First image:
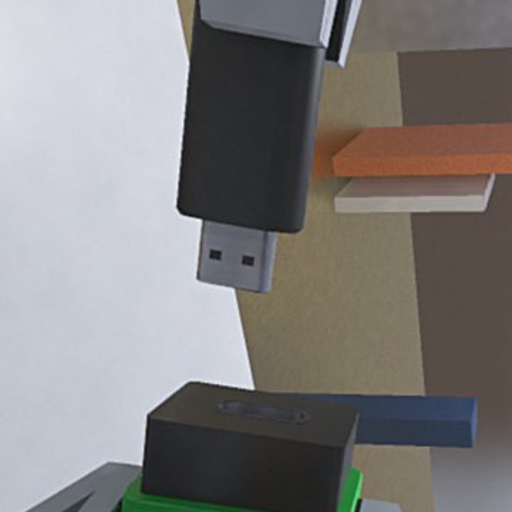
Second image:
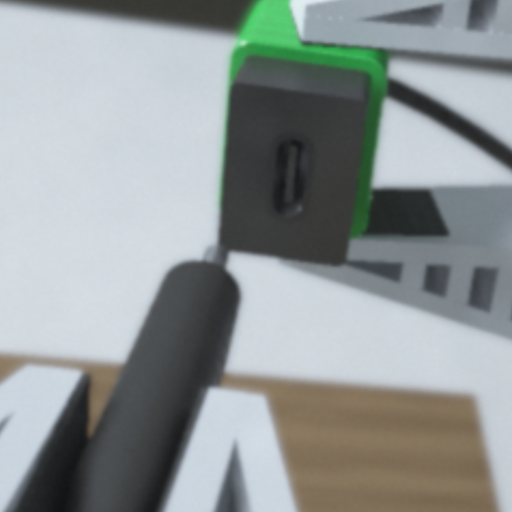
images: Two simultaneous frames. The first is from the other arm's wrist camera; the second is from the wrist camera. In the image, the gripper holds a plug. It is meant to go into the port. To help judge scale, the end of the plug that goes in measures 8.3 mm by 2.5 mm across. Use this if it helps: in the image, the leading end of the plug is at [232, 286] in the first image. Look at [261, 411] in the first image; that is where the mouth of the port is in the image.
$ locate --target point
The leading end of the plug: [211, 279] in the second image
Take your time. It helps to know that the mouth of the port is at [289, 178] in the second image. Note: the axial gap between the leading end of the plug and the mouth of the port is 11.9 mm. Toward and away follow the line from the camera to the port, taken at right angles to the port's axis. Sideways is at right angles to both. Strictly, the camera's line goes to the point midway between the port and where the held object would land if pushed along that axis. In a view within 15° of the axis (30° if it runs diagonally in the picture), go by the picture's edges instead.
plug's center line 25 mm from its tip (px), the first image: [258, 49]
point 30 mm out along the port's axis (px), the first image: [296, 123]
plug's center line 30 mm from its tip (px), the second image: [126, 502]
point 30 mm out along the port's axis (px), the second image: [237, 348]
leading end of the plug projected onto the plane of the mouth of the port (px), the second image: [234, 219]
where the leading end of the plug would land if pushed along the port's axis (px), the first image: [221, 389]

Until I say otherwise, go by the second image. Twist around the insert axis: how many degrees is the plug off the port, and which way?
7°, clockwise

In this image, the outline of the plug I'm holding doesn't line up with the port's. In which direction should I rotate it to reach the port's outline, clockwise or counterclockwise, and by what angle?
Counterclockwise, 7°.

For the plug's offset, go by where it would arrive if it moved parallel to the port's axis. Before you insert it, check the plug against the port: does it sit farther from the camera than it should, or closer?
Farther

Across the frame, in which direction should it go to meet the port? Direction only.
right

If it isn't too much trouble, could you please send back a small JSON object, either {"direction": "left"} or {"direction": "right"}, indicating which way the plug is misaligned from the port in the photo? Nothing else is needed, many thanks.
{"direction": "left"}

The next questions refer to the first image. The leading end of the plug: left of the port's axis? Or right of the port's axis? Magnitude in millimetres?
left, 4.5 mm

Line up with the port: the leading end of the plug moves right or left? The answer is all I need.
right

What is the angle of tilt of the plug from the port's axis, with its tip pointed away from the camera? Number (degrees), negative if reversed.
0

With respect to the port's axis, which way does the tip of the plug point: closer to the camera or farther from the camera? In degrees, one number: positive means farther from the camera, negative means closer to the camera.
0
